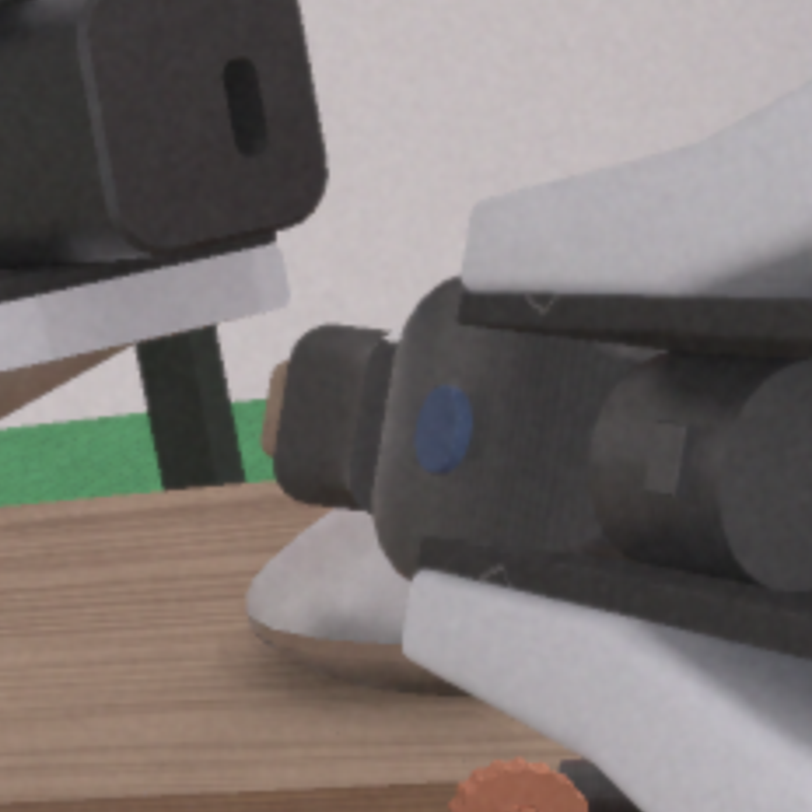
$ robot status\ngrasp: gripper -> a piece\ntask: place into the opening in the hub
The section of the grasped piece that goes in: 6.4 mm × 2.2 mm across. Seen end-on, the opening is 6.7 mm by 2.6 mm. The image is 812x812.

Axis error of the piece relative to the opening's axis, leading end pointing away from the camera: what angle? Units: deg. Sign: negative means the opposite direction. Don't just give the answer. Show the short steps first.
If it were straight, the piece would be seen about 35° from end-on
It's seen about 22° from end-on
Its tail end leans 35 - 22 = 13° closer to the camera, so its leading end points farther from the camera
Answer: +13

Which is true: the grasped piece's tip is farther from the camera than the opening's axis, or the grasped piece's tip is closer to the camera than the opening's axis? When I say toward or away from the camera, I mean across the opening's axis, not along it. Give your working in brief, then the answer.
Leading end at [282, 409], opening at [245, 107]
Gap along the axis ≈ 5.6 mm
Pushed straight in, it lands at [228, 409]
Its miss has a component of 37.9 px closer to the camera
Scale that way ≈ 13.63 px/mm
Offset = 37.9 / 13.63 = 2.8 mm
Answer: Closer

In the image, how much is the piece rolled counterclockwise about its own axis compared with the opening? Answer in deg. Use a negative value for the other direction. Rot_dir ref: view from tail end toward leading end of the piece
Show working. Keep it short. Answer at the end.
Across its leading end, its midline runs from [274, 458] to [289, 360]
Matched to the opening, that would run from [290, 457] to [273, 361]
So it's rolled about 19° clockwise
Answer: -19

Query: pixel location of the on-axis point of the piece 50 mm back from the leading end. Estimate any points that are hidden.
[722, 465]

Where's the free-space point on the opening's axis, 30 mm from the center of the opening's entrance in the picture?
[579, 51]
